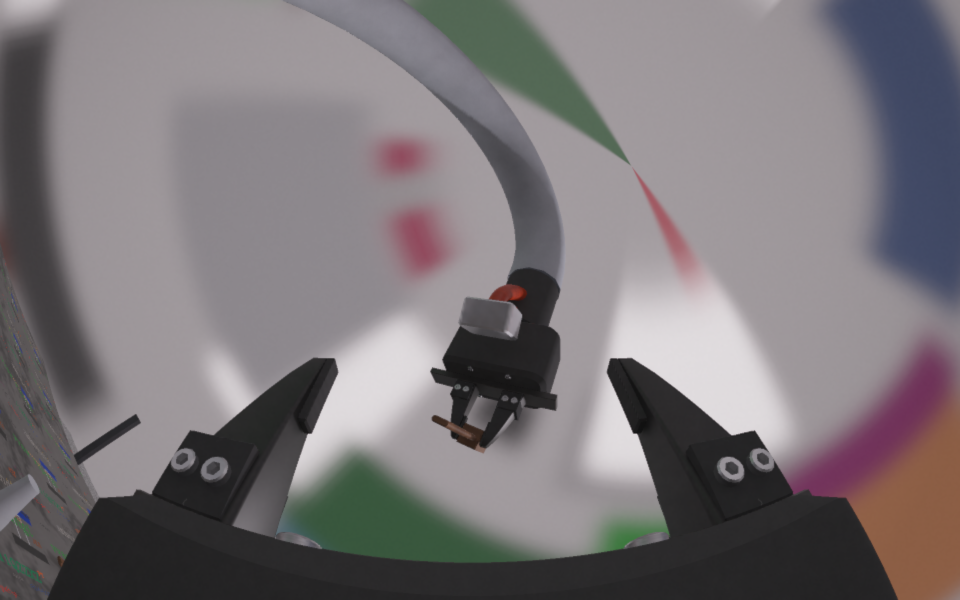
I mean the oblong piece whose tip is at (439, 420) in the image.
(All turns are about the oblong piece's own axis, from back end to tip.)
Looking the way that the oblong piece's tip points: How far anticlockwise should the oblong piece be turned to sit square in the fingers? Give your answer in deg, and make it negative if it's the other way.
-7

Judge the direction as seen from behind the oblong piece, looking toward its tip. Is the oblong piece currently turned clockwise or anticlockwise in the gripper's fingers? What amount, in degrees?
Anticlockwise, 7°

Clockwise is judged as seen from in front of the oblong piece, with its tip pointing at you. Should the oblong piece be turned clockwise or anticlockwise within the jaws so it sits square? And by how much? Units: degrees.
Anticlockwise, 7°
